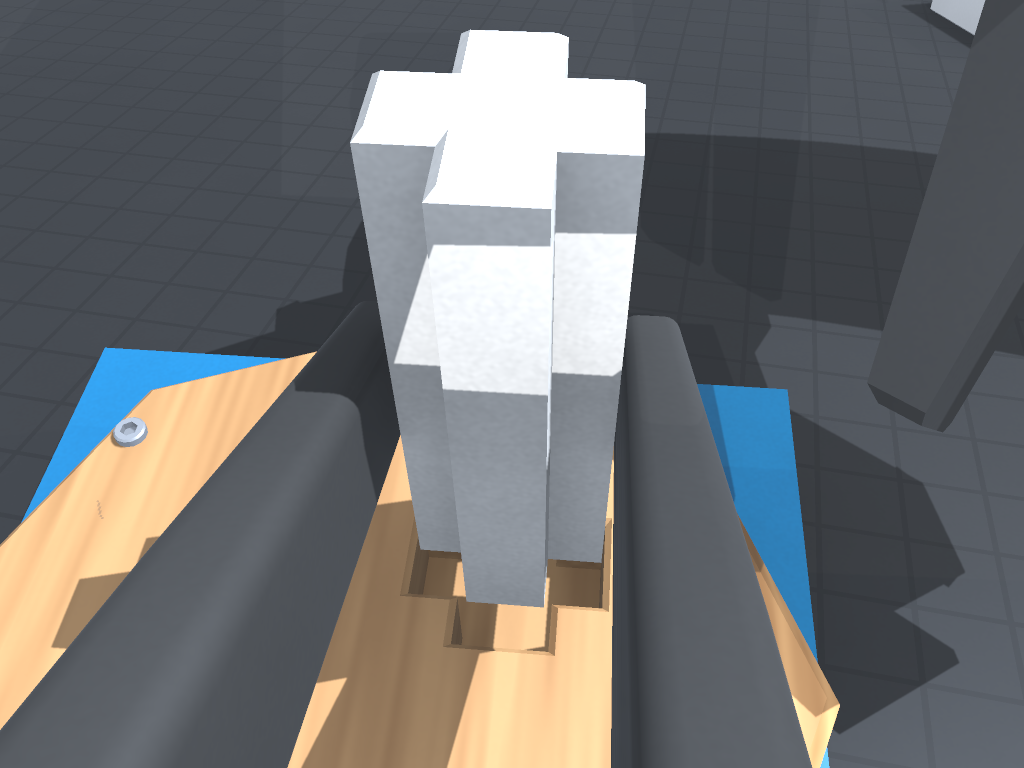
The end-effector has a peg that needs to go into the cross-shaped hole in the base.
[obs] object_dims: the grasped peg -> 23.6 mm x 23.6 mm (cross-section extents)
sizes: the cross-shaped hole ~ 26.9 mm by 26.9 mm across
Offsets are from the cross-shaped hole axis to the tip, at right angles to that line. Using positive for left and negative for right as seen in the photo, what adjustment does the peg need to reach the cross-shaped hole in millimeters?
+0.8 mm
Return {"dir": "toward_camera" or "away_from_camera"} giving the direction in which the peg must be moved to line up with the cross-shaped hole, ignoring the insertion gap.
{"dir": "away_from_camera"}
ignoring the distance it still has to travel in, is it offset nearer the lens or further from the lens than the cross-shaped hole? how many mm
nearer the lens, 0.8 mm
